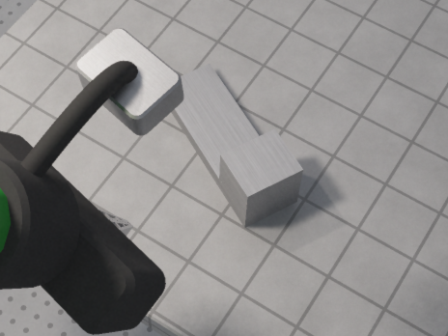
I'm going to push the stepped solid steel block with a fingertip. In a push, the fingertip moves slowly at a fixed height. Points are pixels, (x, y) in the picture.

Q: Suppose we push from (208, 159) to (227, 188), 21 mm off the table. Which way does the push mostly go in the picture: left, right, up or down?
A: down

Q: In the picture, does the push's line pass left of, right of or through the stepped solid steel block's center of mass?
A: Left of it

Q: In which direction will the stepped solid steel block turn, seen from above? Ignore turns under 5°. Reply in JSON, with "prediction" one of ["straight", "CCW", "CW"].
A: {"prediction": "CCW"}
